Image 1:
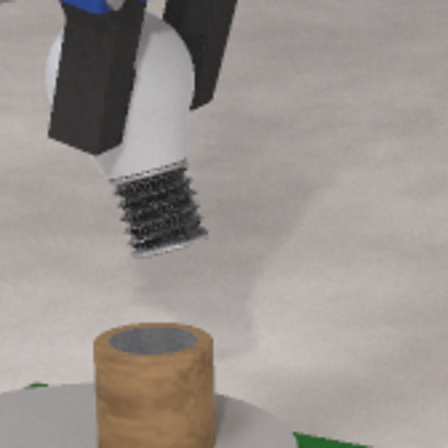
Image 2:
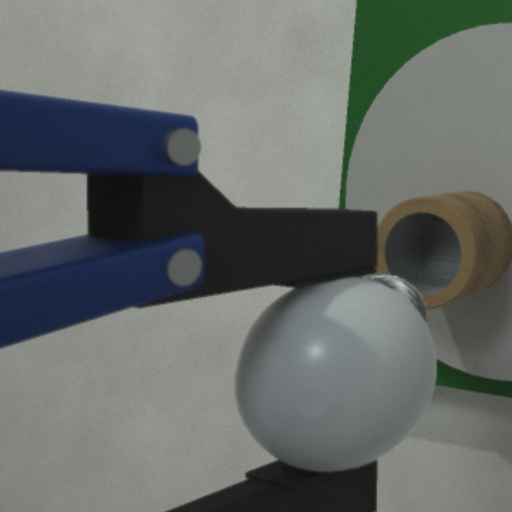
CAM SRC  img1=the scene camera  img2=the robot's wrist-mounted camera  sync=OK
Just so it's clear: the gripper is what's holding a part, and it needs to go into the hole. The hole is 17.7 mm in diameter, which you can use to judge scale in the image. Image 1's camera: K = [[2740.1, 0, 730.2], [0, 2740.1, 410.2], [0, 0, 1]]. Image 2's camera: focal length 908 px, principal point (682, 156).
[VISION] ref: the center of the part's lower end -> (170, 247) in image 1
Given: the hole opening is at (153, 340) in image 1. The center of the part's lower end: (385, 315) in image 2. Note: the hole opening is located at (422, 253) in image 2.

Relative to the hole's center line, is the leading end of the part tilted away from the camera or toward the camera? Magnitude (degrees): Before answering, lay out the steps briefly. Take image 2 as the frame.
Leading end at (385, 315)
50 mm back along its center line: (313, 402)
If it were straight, that would be at (204, 384)
The difference has a component of 86.4 px toward the camera
At about 6.27 px/mm, that's 86.4 / 6.27 = 13.8 mm
Its rear end leans asin(13.8 / 50) = 16° that way, so its leading end points away from the camera
Answer: away, 16°

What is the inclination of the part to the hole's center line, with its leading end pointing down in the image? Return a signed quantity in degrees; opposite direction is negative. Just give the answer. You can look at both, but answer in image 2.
-8
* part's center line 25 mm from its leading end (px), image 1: (135, 130)
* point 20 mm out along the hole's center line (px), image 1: (149, 246)
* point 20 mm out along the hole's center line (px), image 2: (373, 266)
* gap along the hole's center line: 16.8 mm
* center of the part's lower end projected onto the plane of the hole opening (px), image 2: (425, 300)
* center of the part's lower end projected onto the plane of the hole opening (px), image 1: (173, 325)
